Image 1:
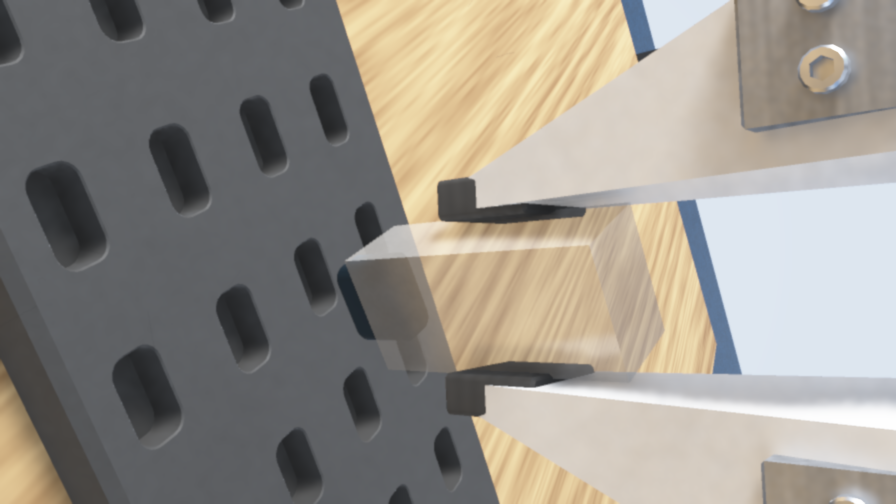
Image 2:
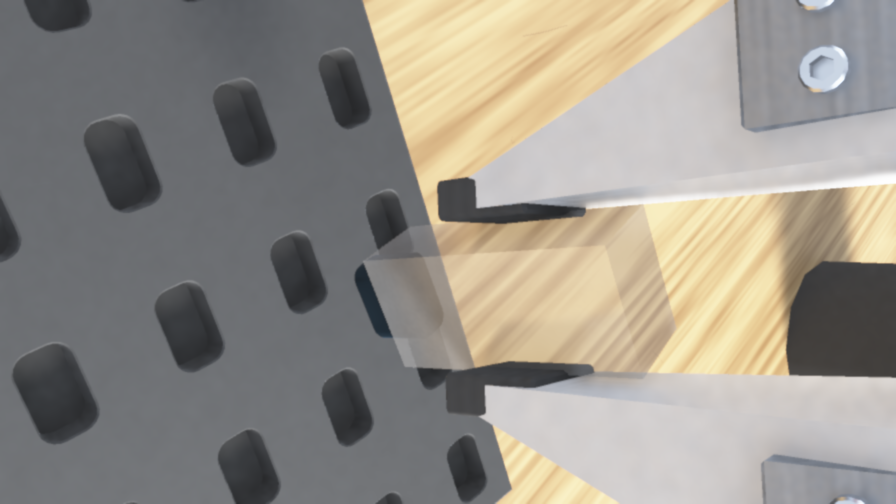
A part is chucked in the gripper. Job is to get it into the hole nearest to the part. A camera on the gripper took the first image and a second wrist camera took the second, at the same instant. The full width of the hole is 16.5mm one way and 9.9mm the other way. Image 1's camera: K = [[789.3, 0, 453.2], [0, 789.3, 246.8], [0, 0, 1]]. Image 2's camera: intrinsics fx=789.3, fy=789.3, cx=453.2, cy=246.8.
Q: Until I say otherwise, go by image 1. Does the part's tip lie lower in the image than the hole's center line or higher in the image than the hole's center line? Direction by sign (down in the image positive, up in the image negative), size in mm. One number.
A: -3.1

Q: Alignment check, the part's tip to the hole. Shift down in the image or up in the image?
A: Down

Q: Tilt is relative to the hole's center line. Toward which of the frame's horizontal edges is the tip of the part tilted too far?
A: Toward the top edge

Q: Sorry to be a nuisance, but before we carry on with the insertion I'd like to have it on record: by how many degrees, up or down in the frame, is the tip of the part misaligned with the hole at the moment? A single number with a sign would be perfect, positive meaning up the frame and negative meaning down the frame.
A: +4.3°

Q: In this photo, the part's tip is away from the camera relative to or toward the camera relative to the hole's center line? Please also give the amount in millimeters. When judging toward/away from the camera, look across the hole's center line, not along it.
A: 0.3 mm away

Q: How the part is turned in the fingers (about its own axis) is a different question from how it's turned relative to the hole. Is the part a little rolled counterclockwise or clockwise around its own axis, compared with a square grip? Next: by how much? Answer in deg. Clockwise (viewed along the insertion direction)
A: 26.2° counterclockwise

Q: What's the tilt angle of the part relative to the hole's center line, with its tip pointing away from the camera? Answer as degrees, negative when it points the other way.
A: +10.0

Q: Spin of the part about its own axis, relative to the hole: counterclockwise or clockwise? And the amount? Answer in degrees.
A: 3.6° counterclockwise
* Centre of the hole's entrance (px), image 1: x=244, y=328
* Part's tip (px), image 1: x=361, y=297
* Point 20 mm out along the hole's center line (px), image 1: x=325, y=319
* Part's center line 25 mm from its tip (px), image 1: x=472, y=294
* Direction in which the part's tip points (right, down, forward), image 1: [-0.78, 0.06, 0.63]
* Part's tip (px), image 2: x=377, y=296
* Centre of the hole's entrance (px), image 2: x=299, y=272
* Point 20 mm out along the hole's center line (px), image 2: x=353, y=277
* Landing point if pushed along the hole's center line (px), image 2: x=298, y=287
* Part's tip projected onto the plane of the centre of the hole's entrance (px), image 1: x=244, y=312
